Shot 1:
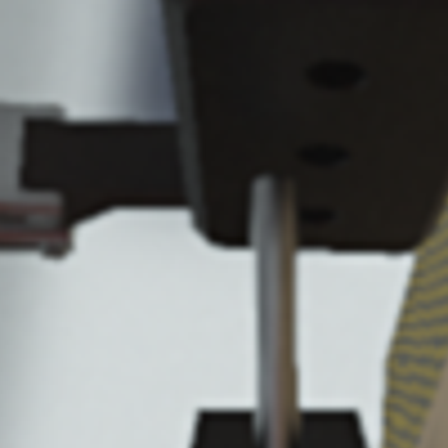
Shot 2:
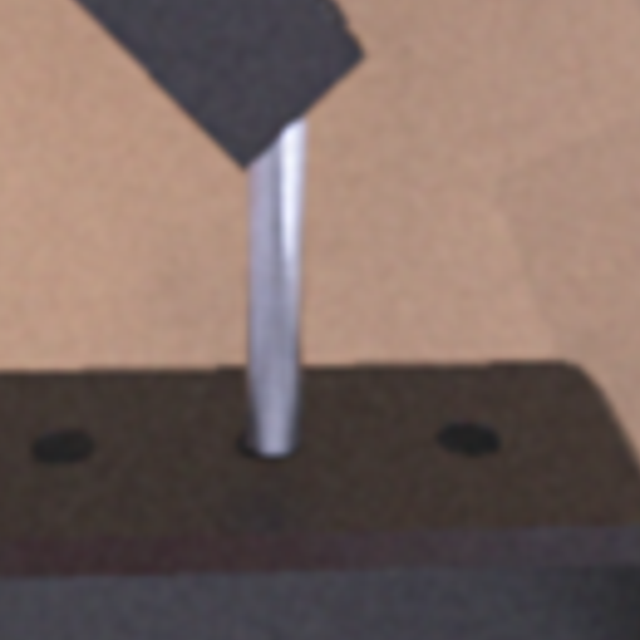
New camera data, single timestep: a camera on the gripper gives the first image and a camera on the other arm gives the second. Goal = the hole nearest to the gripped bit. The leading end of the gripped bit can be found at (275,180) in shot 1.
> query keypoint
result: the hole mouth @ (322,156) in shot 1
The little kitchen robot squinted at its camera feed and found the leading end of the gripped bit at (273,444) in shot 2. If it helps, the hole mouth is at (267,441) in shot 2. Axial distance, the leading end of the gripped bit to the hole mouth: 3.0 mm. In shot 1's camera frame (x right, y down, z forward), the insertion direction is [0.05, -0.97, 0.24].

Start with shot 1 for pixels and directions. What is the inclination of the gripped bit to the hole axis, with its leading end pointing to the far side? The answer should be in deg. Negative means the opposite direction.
0
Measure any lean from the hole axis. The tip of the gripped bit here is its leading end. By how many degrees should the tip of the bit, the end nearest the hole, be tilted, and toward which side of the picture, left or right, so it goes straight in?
3° to the right
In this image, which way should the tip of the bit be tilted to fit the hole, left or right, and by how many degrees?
Right, 3 degrees
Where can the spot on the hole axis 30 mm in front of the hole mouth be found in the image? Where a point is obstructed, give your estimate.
(314,417)
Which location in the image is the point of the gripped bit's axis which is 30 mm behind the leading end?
(277,443)
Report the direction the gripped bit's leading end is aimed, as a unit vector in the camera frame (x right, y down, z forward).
[0.00, -0.97, 0.25]
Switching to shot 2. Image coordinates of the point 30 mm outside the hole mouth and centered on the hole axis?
(271,117)
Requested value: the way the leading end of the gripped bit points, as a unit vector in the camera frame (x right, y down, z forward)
[0.00, 0.85, 0.53]
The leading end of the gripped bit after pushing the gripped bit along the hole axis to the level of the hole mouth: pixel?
(272,473)
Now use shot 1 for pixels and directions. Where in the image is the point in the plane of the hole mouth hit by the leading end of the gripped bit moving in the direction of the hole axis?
(276,155)
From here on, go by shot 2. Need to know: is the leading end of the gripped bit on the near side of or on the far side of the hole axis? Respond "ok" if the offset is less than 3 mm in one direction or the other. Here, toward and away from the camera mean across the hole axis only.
near side
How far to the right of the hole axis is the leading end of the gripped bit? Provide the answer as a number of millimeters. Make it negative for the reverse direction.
0.5
